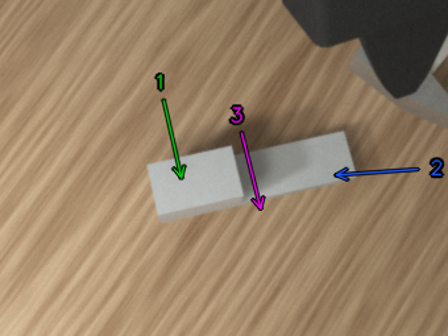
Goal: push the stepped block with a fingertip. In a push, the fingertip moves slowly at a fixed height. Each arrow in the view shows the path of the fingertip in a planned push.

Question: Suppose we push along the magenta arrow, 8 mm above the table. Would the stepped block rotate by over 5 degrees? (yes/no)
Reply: yes
